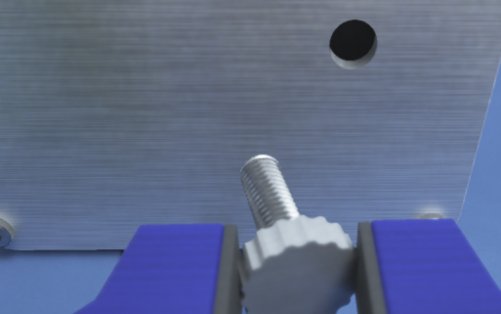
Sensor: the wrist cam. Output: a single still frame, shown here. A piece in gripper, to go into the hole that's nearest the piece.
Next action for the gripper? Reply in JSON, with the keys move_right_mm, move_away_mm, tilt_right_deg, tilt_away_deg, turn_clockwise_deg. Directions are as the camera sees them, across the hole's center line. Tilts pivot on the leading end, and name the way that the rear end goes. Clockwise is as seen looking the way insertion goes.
{"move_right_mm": 14.0, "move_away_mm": -11.7, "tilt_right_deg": -14, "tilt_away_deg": -4, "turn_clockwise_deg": 0}
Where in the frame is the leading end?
(260, 172)
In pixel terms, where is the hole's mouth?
(353, 45)
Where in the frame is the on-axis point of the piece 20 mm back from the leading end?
(296, 270)
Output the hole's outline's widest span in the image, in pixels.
51 px
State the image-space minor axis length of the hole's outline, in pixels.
47 px
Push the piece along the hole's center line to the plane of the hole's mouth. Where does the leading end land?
(264, 125)
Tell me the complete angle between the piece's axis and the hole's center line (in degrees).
14.9°
